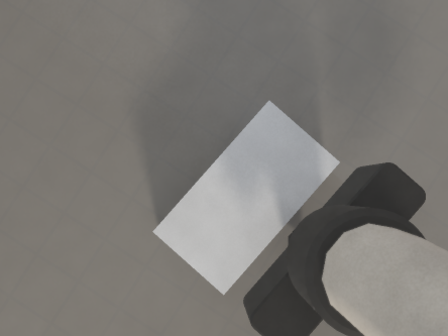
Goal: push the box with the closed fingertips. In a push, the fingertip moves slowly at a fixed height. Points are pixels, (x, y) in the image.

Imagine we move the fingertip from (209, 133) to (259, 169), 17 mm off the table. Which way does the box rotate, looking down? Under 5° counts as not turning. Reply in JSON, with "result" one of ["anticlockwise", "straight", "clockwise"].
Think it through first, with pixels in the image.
In the image, it goes mostly right.
The center of mass is at (244, 196).
The push's line passes above the center of mass.
Pushing right, above the center of mass, turns it clockwise.
Answer: {"result": "clockwise"}
